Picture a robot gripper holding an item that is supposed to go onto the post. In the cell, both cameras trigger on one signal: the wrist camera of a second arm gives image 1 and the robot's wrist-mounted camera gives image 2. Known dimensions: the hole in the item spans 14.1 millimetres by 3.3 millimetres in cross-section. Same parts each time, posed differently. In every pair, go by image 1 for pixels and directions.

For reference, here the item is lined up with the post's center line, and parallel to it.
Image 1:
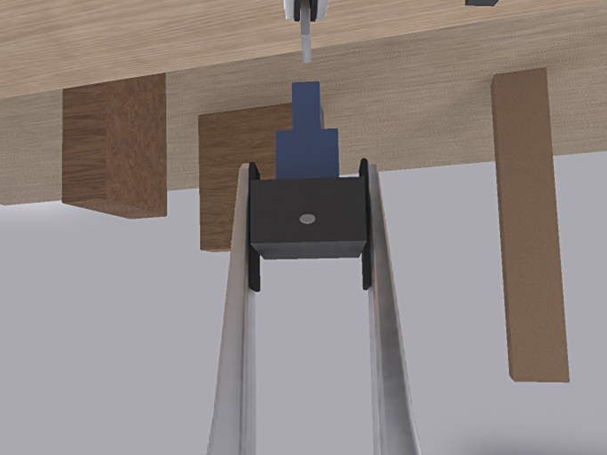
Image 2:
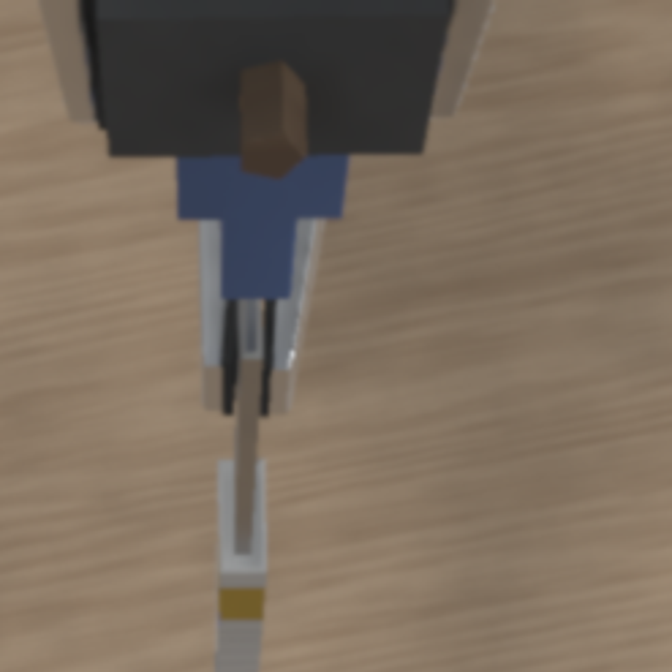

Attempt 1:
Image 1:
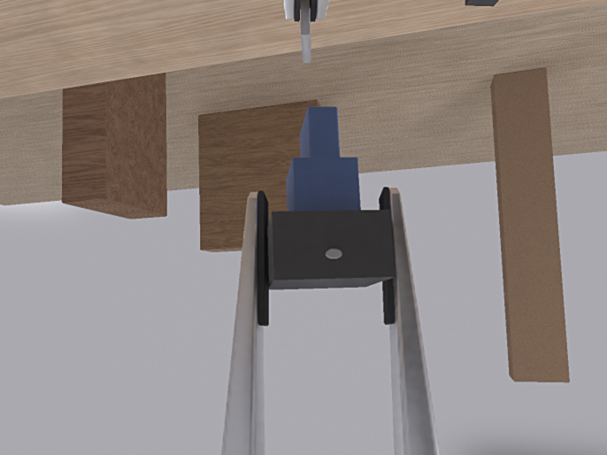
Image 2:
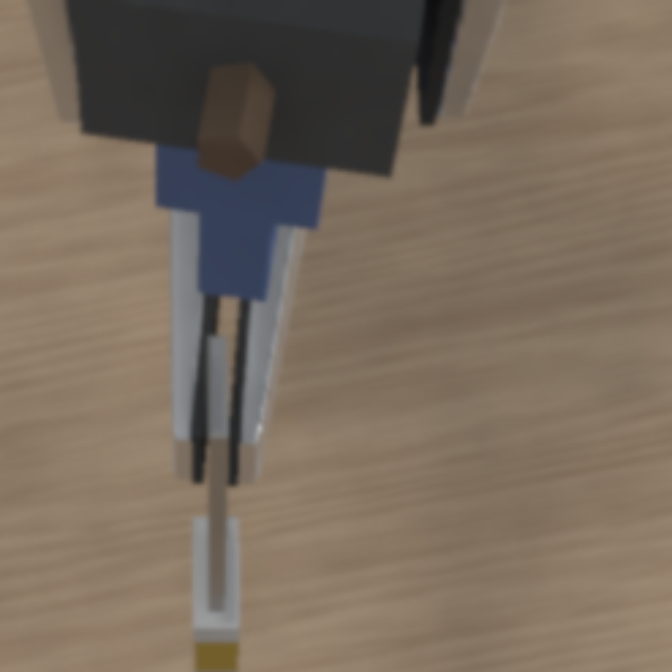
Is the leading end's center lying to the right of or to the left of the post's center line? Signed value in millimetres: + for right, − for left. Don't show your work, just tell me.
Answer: 2.4
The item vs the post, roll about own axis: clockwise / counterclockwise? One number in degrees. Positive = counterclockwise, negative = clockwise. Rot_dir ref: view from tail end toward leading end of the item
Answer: -9
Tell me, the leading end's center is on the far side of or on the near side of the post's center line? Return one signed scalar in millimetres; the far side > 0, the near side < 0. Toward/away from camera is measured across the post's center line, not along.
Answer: -4.6
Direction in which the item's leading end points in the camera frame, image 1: [-0.04, -0.99, 0.15]
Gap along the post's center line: 21.5 mm

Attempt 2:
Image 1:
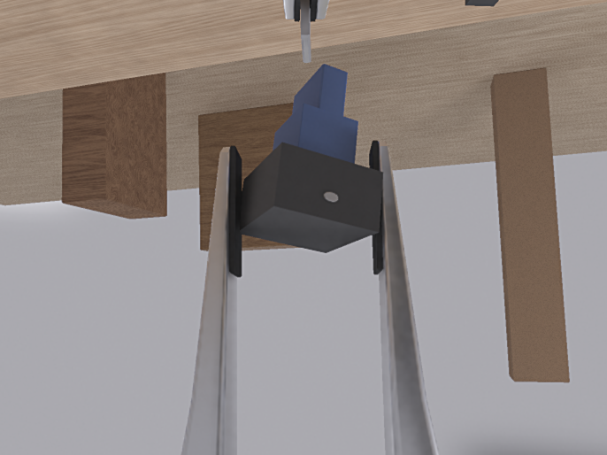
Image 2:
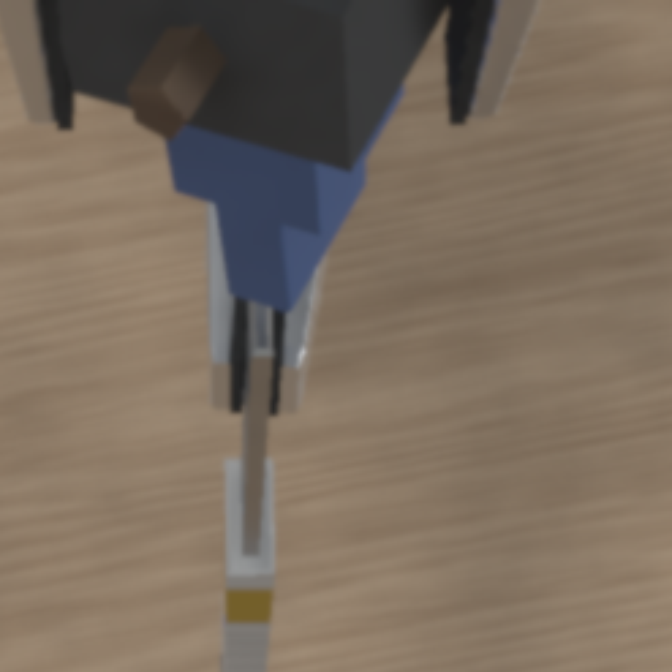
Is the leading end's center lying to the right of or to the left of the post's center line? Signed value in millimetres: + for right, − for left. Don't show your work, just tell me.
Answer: 3.3
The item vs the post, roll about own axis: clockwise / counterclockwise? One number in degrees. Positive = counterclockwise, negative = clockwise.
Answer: -27
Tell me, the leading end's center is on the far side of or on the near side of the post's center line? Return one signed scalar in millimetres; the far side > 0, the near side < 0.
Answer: -0.2
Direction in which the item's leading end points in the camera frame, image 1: [0.11, -0.96, 0.25]
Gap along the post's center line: 9.6 mm

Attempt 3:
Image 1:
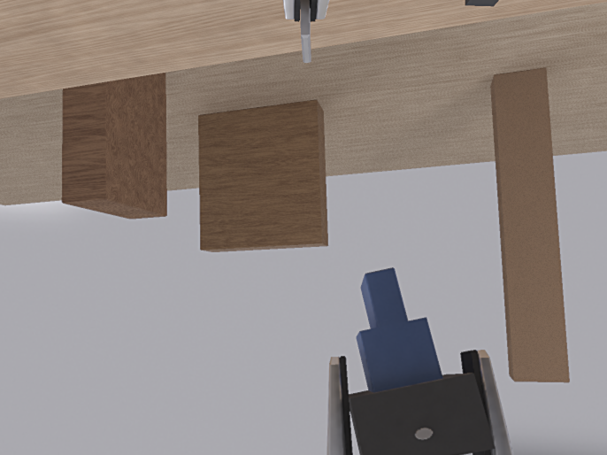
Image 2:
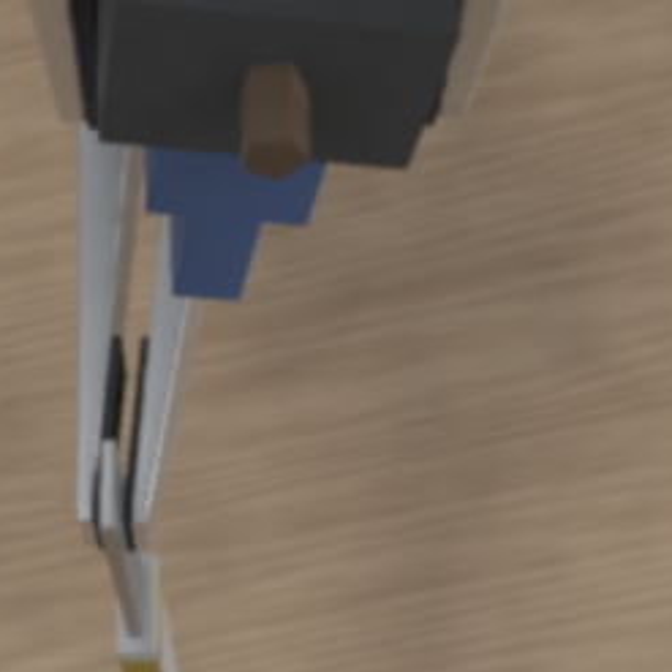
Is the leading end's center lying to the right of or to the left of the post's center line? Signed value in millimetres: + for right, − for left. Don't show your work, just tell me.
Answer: 15.8
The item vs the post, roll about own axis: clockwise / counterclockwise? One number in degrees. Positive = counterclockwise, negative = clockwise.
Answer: 0
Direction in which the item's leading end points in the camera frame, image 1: [-0.20, -0.95, 0.25]
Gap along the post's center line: 59.9 mm
